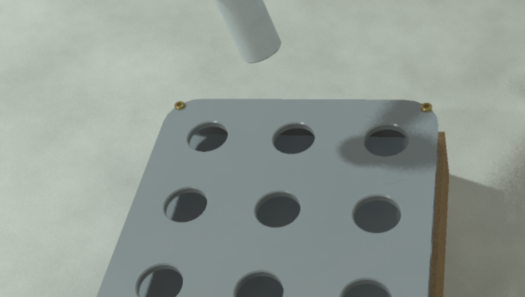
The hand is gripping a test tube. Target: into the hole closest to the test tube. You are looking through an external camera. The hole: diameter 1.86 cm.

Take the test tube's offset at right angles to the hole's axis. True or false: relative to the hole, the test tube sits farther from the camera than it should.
True
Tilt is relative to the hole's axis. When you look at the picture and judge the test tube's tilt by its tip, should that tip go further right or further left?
The tip should go further left.
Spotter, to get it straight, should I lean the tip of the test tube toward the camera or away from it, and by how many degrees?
Away from the camera, 15.2°
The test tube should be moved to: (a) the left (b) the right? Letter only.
b
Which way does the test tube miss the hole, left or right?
left
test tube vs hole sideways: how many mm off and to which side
6 mm, left
